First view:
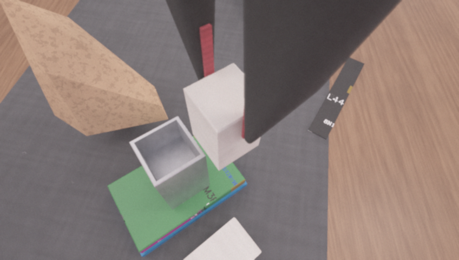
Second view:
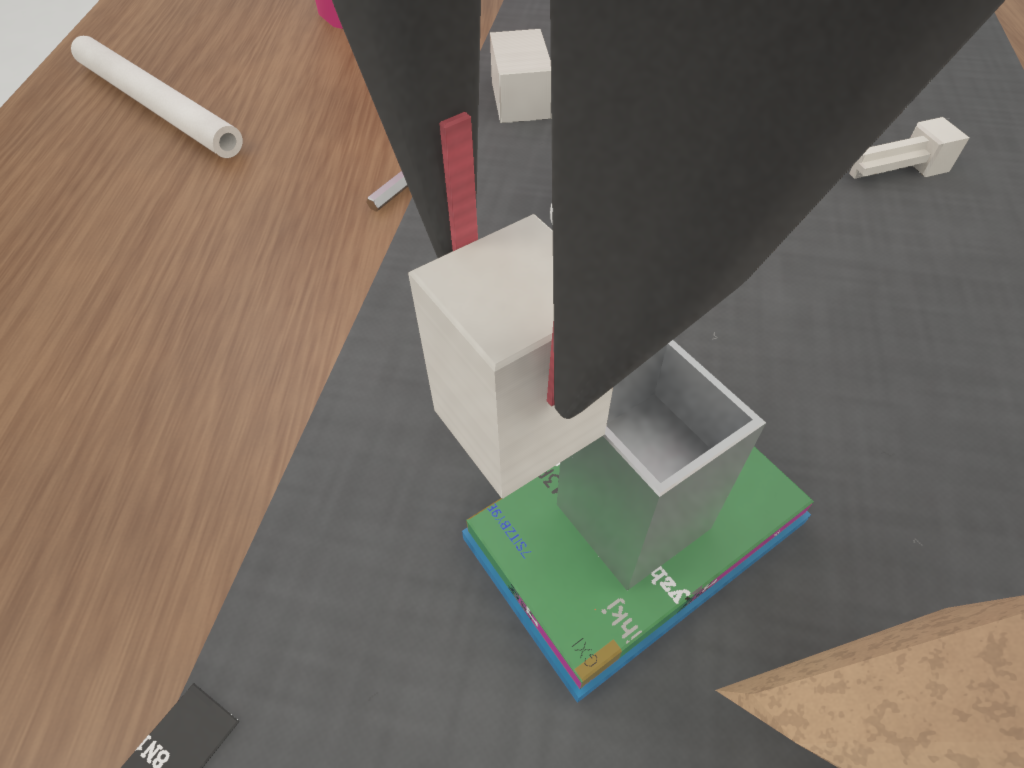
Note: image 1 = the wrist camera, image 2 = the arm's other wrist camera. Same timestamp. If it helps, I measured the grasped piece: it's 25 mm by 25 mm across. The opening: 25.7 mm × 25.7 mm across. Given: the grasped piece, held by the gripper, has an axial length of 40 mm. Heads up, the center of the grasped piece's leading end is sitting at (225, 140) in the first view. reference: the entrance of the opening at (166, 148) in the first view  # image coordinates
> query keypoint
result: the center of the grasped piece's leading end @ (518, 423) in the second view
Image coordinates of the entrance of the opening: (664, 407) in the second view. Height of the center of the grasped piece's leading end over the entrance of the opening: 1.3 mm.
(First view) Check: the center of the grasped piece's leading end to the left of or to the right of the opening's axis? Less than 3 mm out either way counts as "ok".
Right
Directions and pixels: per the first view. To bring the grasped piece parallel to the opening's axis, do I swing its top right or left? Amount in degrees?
0°
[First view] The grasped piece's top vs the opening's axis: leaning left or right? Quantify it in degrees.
0°
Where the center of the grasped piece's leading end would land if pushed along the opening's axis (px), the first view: (225, 141)
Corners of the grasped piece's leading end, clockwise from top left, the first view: (194, 135), (230, 114), (256, 145), (219, 169)
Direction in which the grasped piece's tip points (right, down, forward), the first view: [-0.02, 0.49, 0.87]
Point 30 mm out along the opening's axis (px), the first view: (153, 118)
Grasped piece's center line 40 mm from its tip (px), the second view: (516, 282)
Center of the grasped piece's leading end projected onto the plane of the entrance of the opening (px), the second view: (518, 427)
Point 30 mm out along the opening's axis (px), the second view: (693, 308)
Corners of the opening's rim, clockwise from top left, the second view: (578, 396), (667, 343), (753, 419), (660, 483)
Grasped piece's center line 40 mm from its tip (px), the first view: (226, 94)
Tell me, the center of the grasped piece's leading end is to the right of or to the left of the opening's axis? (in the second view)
Left
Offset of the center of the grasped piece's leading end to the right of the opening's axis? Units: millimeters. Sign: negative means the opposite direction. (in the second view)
-29.3
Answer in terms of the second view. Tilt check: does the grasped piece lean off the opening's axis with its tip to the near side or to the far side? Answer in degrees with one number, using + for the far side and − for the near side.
0
